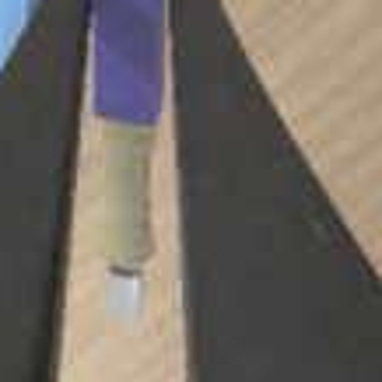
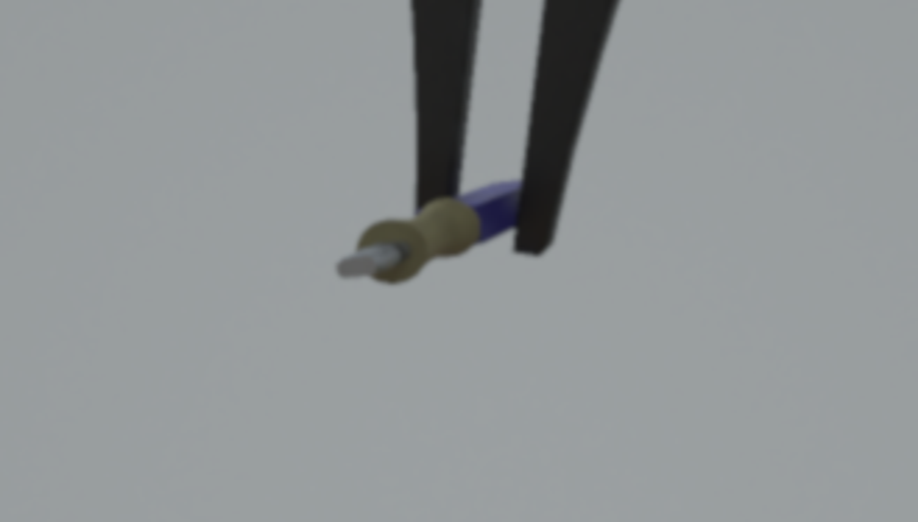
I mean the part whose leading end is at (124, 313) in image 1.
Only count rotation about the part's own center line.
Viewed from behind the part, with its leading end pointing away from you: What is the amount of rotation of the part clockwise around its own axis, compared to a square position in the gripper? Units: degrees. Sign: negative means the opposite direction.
15
